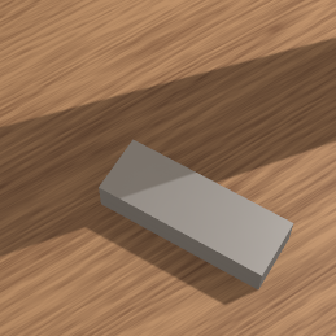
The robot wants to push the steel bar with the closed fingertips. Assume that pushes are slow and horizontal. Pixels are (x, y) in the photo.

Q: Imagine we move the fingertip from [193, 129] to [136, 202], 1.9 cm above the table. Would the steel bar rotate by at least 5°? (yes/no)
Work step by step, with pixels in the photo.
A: In the photo, it goes mostly down.
The center of mass is at [194, 213].
The push's line passes left of the center of mass.
Pushing down, left of the center of mass, turns it counterclockwise.
Answer: yes
